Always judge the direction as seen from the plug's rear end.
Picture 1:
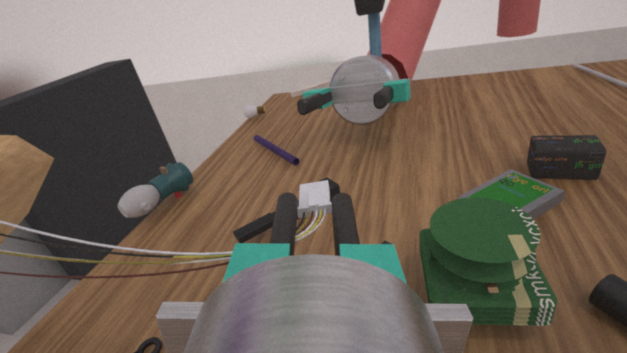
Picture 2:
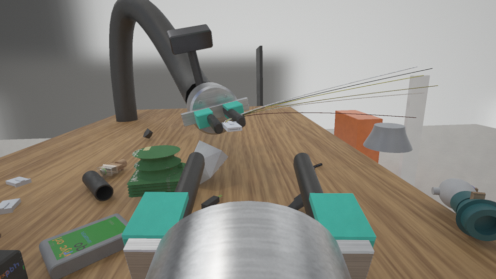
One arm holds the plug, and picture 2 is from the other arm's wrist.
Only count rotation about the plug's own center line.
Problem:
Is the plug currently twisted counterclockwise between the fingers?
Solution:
Yes
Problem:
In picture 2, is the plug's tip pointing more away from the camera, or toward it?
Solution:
Toward
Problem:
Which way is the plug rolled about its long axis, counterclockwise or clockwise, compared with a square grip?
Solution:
Counterclockwise
